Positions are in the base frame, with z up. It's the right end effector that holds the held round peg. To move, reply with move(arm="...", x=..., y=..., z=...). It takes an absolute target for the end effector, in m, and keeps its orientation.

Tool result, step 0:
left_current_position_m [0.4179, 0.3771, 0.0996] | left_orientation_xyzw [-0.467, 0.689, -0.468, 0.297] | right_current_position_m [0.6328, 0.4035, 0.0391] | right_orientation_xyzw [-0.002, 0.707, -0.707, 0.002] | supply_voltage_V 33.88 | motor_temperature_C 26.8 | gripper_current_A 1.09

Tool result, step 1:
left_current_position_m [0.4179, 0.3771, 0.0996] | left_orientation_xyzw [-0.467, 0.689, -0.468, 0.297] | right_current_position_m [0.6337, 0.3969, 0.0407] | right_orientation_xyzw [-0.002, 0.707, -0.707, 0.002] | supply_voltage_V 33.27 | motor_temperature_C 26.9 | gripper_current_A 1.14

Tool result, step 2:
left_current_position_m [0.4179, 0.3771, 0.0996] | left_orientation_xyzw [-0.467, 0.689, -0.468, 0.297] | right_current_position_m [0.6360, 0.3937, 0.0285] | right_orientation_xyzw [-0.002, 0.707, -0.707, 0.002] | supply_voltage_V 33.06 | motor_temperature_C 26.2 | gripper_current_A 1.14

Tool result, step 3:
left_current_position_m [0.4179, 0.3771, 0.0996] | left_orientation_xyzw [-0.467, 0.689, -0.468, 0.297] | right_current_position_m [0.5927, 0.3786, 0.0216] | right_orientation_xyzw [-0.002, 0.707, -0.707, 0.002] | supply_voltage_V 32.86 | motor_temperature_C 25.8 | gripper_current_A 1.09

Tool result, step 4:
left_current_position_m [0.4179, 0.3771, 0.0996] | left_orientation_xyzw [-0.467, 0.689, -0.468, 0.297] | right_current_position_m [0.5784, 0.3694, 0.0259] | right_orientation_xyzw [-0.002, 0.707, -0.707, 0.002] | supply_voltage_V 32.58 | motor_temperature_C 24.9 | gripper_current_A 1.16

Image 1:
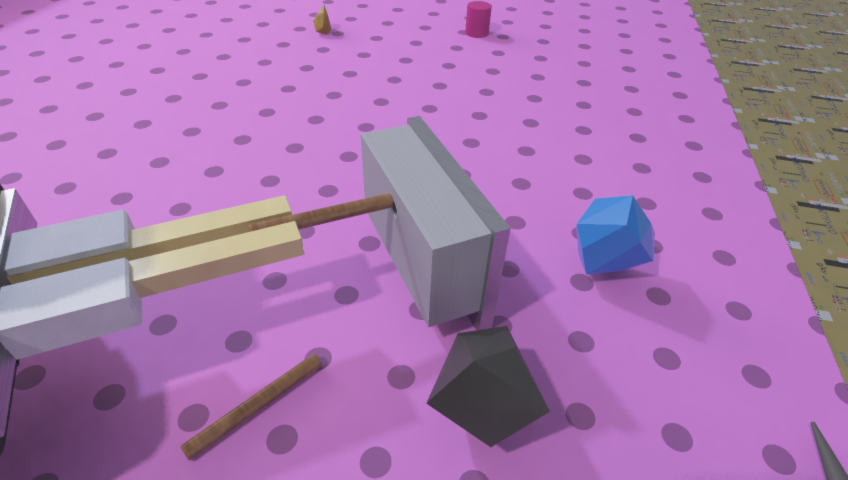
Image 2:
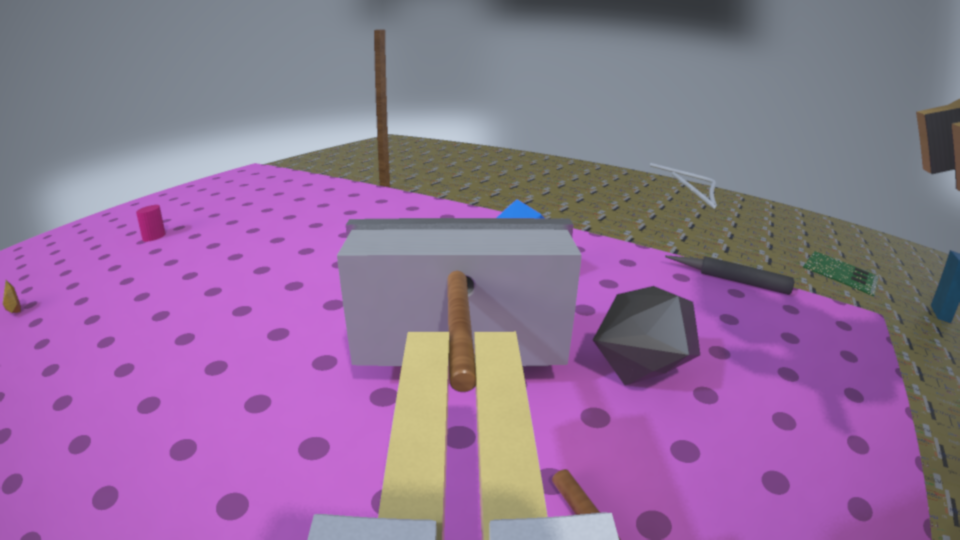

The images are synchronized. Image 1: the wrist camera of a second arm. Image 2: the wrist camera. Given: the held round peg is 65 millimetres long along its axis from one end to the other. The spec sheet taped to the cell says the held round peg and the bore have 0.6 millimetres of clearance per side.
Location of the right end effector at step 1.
[0.6337, 0.3969, 0.0407]
